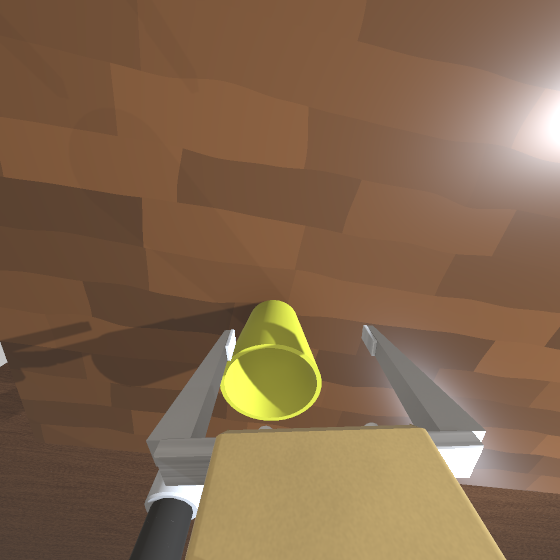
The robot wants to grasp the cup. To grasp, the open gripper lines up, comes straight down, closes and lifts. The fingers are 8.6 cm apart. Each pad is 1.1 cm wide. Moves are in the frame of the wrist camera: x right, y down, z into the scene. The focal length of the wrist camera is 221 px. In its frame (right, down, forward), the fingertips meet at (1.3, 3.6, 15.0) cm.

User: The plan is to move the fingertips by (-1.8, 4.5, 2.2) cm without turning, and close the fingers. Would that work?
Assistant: Yes

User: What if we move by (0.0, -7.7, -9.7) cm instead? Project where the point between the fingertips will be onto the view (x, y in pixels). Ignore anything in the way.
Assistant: (332, 107)

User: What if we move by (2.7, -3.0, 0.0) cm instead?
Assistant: (338, 289)

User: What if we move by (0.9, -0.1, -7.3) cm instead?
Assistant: (342, 381)

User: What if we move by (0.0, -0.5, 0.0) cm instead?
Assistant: (298, 326)

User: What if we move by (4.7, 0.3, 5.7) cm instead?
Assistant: (343, 321)

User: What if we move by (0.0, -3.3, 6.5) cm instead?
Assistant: (292, 283)

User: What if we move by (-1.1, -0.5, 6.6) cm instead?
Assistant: (281, 312)

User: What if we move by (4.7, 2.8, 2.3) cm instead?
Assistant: (356, 362)
